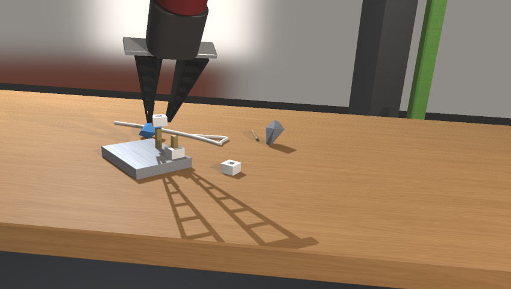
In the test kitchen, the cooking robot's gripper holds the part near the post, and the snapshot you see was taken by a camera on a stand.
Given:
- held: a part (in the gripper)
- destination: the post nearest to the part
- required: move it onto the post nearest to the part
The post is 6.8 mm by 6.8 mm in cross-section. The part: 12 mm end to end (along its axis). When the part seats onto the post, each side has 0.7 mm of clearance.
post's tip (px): (158, 128)
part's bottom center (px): (159, 124)
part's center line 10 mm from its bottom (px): (158, 117)
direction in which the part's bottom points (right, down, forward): [-0.02, 0.95, 0.31]
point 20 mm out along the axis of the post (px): (157, 113)
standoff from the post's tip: 4.6 mm
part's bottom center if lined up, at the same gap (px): (158, 125)
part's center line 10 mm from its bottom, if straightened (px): (159, 117)
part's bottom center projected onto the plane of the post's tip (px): (159, 128)

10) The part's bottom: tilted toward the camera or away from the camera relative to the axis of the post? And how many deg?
away, 0.5°

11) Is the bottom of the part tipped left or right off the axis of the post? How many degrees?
right, 2.4°

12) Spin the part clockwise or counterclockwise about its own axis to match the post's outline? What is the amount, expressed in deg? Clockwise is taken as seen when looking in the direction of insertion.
Can't tell exactly from this view: somewhere between 10.0° counterclockwise and 42.0° counterclockwise. A closer look or another angle would help.

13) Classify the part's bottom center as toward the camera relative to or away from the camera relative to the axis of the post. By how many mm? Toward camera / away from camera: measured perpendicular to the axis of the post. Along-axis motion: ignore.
Can't tell exactly from this view: probably between 16.0 mm toward and 6.0 mm away. I'd look again from closer, or from another side.
